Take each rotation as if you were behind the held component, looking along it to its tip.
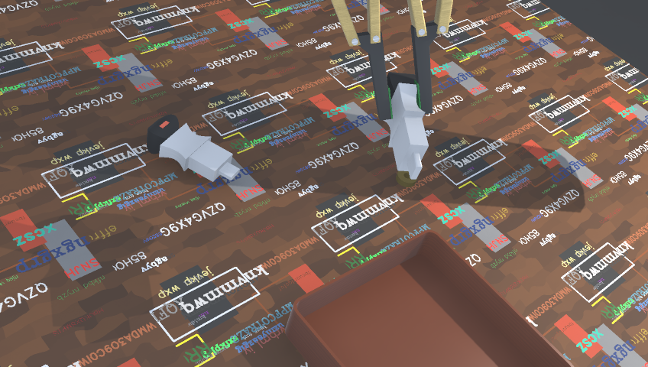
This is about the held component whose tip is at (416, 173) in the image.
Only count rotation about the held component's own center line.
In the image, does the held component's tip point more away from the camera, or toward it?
toward
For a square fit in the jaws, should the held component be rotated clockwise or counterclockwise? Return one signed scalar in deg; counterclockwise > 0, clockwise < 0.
-19
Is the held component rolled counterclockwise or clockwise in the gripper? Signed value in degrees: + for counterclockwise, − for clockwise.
19
